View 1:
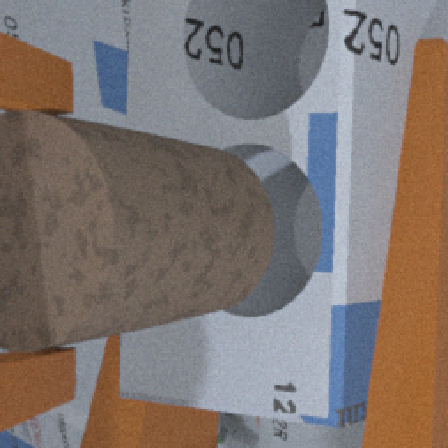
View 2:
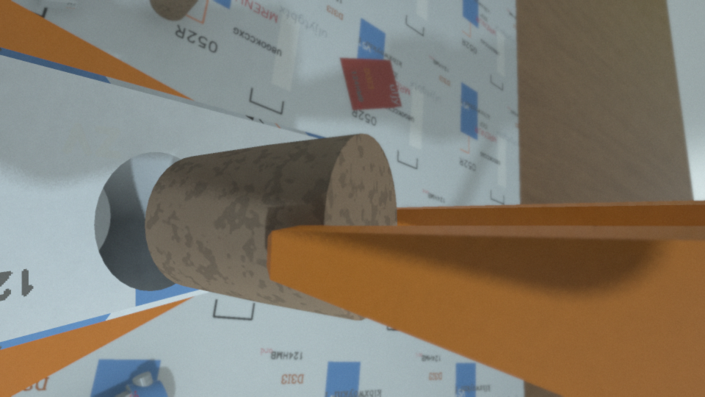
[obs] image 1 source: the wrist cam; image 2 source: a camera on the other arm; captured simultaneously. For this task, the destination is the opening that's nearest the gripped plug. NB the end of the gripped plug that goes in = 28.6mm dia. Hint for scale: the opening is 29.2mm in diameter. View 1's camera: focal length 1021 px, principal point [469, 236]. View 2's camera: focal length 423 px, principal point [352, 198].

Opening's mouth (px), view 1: [247, 230]
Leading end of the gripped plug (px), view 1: [204, 230]
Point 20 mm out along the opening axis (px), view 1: [167, 231]
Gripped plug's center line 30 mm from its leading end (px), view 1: [58, 231]
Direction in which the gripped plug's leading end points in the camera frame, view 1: [0.40, -0.01, 0.92]
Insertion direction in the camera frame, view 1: [0.40, -0.01, 0.92]
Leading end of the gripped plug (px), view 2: [200, 221]
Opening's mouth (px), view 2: [161, 221]
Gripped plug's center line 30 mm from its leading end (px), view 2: [333, 224]
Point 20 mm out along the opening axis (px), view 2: [235, 223]
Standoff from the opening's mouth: 11 mm
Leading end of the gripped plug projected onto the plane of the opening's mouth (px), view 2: [161, 219]
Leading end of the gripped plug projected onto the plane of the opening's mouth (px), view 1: [246, 229]
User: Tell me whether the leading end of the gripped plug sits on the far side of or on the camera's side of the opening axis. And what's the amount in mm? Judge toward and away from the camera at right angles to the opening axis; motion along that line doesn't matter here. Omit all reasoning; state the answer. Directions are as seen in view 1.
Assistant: 0 mm
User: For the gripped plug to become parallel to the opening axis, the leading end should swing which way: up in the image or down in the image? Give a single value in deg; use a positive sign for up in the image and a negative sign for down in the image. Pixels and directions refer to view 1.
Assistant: 0
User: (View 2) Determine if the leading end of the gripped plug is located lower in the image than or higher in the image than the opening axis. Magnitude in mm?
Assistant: 0 mm
